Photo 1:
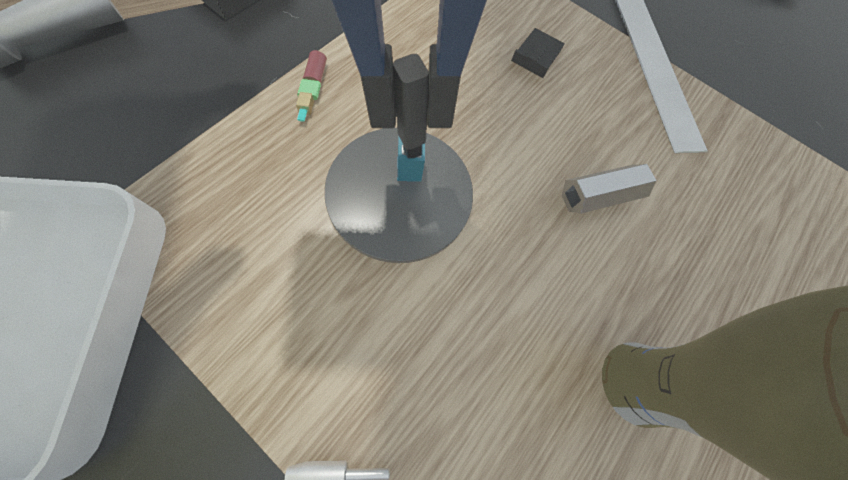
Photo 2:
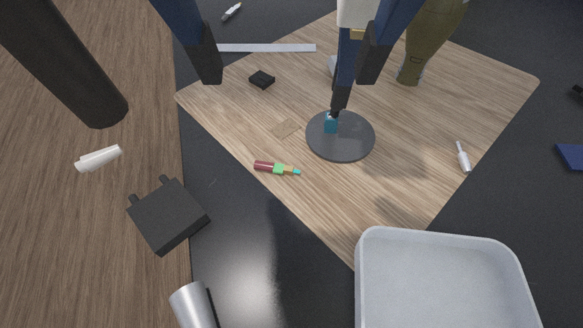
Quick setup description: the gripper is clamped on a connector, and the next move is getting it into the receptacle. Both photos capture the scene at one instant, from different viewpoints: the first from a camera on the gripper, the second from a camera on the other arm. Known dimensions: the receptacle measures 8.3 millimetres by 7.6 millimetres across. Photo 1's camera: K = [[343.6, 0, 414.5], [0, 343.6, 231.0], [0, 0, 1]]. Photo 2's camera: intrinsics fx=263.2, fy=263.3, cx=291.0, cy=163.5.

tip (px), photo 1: (412, 151)
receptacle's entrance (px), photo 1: (411, 148)
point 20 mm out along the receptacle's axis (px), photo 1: (414, 122)
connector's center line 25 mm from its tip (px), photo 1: (411, 119)
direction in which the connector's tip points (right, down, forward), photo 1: [0.00, 0.31, 0.95]
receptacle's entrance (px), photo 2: (331, 116)
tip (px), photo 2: (334, 115)
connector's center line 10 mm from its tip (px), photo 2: (335, 109)
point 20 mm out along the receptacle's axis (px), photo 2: (334, 101)
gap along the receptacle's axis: 1 mm
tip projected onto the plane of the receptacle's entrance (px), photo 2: (334, 116)
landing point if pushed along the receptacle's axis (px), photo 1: (411, 152)
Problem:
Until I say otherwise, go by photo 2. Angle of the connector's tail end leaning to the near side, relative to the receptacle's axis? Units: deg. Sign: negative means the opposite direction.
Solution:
4
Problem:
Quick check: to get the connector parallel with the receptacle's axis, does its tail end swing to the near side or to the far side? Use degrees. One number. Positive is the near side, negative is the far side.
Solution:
-4
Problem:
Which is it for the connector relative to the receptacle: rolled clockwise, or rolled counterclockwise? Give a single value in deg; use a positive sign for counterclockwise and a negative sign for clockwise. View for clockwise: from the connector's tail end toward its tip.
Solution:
25
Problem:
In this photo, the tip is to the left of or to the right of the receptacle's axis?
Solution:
right
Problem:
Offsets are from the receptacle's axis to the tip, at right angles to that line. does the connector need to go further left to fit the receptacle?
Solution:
yes
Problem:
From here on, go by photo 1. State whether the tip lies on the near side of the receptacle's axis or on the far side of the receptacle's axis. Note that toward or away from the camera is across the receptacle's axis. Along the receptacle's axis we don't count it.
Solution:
near side
